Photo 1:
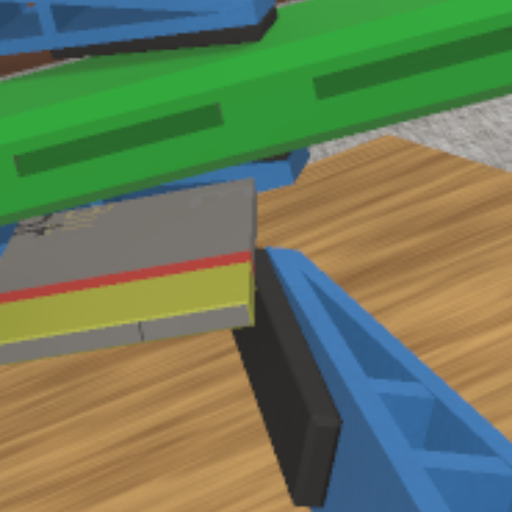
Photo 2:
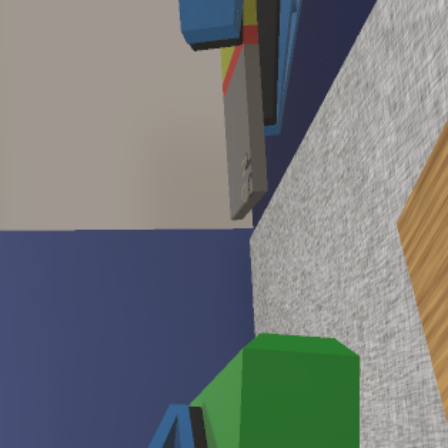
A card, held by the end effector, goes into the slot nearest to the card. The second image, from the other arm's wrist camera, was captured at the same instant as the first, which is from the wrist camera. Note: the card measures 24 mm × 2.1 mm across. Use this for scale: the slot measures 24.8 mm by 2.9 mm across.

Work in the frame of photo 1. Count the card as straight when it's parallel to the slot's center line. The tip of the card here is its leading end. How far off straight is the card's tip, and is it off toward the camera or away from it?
7.4°, away from the camera
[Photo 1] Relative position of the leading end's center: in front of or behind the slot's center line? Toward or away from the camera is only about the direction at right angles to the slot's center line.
in front
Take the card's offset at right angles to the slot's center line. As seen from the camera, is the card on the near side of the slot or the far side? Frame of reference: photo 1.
near
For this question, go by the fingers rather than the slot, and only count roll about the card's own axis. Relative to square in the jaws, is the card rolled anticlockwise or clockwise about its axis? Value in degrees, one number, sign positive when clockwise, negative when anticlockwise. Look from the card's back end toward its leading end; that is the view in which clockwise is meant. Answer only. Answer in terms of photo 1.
-21.1
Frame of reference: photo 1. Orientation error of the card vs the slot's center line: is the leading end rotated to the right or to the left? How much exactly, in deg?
right, 9.8°
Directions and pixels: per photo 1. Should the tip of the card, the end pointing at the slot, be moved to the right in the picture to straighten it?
No
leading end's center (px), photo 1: (137, 208)
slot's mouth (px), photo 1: (118, 140)
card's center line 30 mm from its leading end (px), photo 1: (104, 328)
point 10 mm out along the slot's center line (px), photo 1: (127, 172)
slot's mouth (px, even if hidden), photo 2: (254, 363)
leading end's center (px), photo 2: (247, 207)
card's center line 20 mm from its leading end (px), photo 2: (239, 79)
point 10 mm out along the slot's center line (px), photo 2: (256, 296)
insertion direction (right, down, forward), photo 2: [-0.06, 0.97, -0.23]
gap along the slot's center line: 0.0239 m
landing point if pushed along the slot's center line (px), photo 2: (241, 362)
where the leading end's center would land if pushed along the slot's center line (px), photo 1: (114, 125)
